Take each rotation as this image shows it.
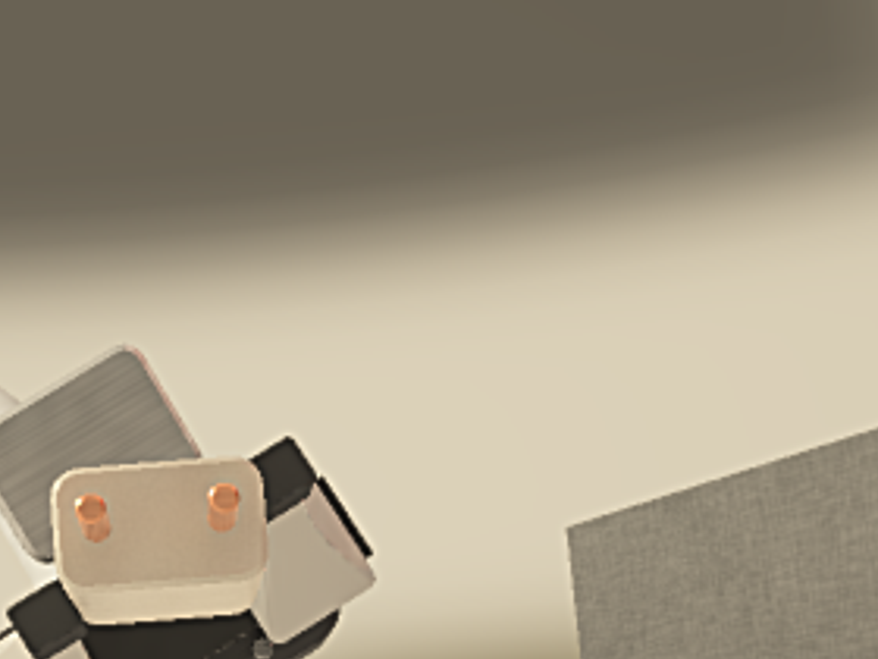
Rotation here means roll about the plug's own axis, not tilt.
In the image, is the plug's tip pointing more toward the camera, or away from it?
Toward
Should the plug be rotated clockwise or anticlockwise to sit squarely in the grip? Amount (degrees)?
Anticlockwise, 28°
